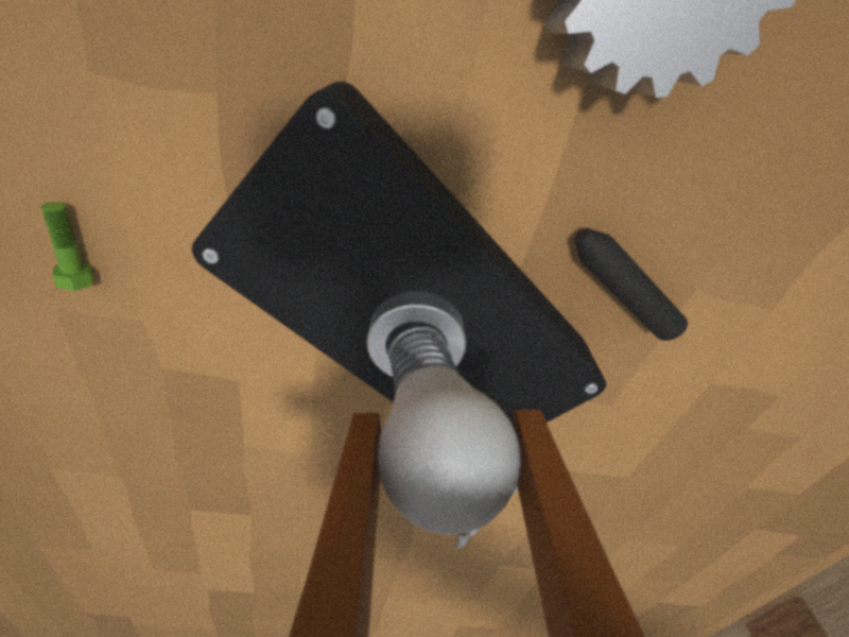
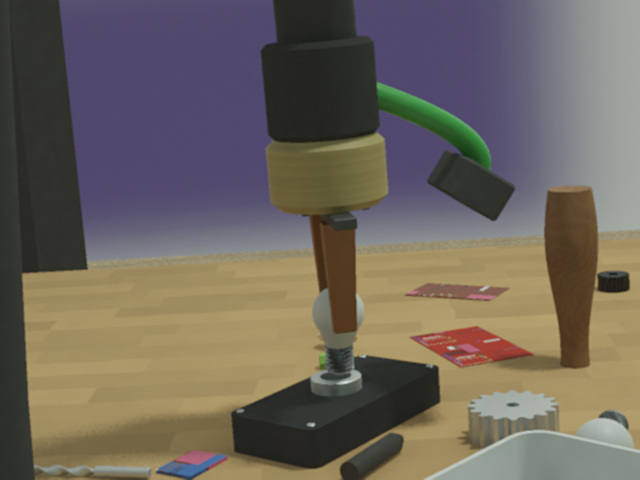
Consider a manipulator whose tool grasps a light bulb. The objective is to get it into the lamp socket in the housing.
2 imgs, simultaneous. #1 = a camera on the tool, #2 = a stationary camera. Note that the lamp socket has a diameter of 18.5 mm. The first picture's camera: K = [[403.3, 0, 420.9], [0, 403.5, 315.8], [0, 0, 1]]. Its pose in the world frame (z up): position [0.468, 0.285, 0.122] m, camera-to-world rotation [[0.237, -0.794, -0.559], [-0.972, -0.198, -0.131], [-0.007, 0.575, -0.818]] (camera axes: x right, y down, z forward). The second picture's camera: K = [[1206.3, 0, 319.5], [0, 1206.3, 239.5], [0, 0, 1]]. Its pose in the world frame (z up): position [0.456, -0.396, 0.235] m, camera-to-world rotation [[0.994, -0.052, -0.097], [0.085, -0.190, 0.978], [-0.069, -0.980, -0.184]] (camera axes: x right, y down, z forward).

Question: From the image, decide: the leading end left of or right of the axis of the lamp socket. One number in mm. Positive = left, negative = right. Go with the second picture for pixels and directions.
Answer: -2.6

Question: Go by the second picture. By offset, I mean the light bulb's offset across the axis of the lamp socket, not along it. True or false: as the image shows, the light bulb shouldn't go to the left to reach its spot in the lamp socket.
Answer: False

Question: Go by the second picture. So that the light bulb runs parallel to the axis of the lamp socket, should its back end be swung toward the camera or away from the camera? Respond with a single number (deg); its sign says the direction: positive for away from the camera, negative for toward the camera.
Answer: 11

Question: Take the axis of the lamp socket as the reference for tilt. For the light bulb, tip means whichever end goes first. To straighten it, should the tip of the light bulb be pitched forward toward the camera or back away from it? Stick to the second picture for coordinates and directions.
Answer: The tip should be pitched forward toward the camera.

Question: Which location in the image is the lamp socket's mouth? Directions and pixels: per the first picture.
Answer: (416, 346)

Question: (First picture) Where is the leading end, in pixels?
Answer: (417, 349)

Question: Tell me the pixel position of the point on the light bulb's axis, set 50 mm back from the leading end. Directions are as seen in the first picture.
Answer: (466, 520)

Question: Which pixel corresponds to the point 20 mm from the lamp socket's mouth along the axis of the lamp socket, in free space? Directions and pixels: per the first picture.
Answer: (415, 396)

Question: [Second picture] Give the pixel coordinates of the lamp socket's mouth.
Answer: (335, 375)

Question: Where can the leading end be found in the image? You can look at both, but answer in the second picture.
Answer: (339, 368)

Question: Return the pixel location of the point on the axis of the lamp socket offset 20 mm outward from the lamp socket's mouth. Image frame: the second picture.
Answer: (333, 342)

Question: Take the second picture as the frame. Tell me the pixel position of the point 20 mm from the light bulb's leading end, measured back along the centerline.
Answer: (338, 337)

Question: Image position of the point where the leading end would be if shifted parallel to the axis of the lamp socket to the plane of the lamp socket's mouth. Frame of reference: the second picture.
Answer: (340, 375)

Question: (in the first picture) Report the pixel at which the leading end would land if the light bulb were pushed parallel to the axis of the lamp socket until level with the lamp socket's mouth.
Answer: (417, 340)

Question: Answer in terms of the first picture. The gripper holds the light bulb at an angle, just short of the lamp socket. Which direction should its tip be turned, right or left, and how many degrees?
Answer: Right, 11 degrees

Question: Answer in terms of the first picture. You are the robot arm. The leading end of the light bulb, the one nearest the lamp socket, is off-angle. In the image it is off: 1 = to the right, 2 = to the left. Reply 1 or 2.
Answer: 2
